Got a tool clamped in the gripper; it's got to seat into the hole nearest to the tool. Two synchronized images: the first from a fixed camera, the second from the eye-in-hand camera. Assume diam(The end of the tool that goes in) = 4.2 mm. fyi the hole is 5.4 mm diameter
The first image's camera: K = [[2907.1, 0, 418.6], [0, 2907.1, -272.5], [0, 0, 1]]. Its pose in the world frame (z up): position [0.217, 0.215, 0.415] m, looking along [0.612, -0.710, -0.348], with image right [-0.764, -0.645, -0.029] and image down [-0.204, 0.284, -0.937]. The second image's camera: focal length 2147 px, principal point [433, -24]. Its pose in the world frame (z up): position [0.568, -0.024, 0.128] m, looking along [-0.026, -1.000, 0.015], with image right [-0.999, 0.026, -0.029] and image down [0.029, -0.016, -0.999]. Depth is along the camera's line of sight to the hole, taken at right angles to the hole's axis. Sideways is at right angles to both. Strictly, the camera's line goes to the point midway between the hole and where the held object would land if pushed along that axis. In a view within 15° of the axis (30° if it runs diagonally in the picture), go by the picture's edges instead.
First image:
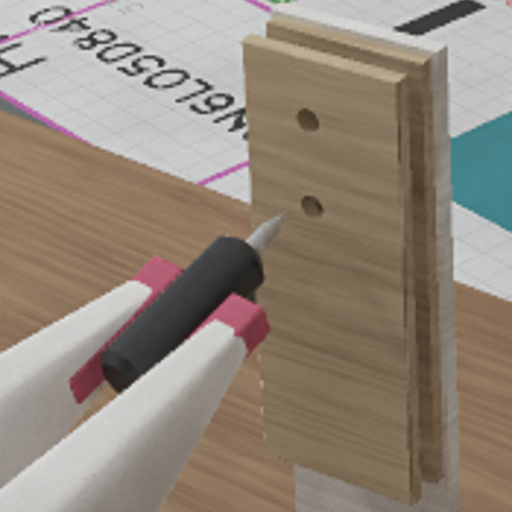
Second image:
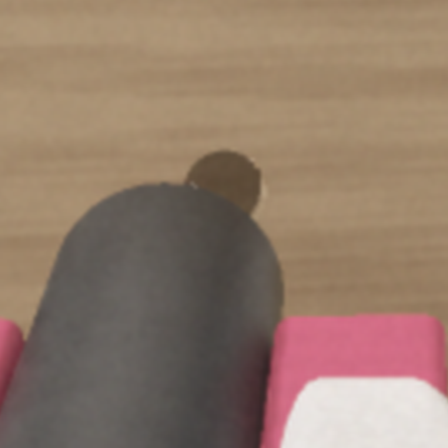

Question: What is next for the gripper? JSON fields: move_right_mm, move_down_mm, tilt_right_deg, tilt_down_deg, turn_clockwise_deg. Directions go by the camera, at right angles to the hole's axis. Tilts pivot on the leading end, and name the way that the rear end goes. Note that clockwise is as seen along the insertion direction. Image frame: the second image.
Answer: {"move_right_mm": 2.4, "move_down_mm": 0.7, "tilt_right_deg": 8, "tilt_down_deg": -18, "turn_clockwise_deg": 0}
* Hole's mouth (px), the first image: [312, 207]
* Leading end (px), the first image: [287, 213]
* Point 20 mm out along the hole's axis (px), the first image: [255, 251]
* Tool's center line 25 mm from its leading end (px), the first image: [206, 294]
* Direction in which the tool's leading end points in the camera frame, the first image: [0.62, -0.55, 0.56]
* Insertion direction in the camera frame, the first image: [0.53, -0.31, 0.79]
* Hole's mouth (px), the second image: [224, 191]
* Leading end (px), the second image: [192, 188]
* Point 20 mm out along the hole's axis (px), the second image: [247, 219]
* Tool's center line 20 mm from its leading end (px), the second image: [158, 332]
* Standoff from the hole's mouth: 5.5 mm
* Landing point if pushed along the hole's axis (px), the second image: [187, 181]
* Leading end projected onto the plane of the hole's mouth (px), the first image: [302, 201]
